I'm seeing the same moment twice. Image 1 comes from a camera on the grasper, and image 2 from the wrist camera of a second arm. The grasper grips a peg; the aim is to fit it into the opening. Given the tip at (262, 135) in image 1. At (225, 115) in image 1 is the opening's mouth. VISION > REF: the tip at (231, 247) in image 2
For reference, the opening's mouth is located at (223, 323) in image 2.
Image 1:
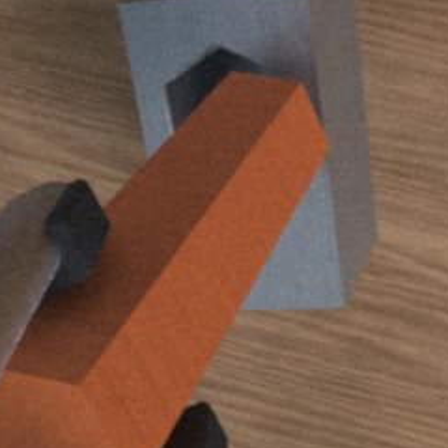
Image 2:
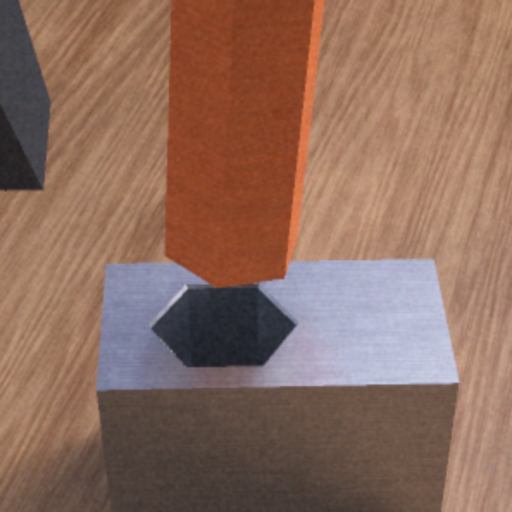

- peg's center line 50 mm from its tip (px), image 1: (180, 247)
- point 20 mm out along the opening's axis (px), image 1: (194, 142)
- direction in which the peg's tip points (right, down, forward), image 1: [0.24, -0.52, 0.82]
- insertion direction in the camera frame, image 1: [0.25, -0.46, 0.85]
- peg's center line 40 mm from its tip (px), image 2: (245, 58)
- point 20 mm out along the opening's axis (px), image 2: (221, 239)
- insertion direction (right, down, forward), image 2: [-0.03, 0.68, 0.73]
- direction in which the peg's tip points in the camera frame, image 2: [-0.11, 0.68, 0.72]
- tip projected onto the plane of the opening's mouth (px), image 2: (232, 290)
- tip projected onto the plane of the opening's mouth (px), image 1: (276, 121)
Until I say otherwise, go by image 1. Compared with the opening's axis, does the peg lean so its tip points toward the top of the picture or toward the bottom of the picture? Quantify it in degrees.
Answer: up, 4 degrees
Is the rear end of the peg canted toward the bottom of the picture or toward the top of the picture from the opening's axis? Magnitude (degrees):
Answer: down, 4 degrees
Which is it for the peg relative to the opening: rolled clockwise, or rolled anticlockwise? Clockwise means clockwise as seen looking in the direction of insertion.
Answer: anticlockwise
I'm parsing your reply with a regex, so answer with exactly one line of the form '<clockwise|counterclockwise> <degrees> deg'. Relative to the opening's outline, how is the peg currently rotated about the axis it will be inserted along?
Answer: counterclockwise 16 deg
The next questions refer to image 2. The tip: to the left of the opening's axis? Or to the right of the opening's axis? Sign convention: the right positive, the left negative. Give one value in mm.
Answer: 2.0
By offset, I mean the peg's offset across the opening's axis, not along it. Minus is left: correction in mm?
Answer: -2.0 mm
